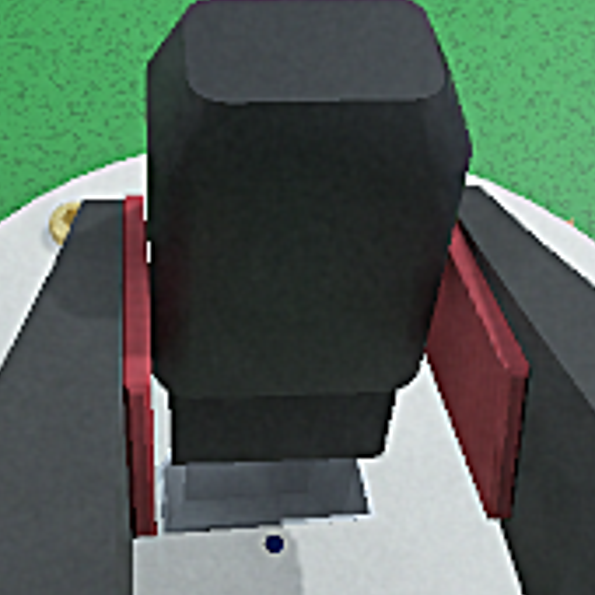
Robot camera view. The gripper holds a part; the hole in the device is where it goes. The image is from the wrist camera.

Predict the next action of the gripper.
Roll the part 3 degrees anticlockwise, as seen from its rear end. Then guide it straight in.
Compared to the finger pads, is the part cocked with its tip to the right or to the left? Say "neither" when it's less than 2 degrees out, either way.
neither
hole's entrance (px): (262, 473)
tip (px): (272, 415)
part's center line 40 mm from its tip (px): (303, 123)
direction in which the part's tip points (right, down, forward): [-0.03, 0.68, 0.73]
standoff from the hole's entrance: 10.9 mm
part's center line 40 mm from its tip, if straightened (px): (318, 123)
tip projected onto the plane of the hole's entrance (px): (263, 473)
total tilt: 2 degrees
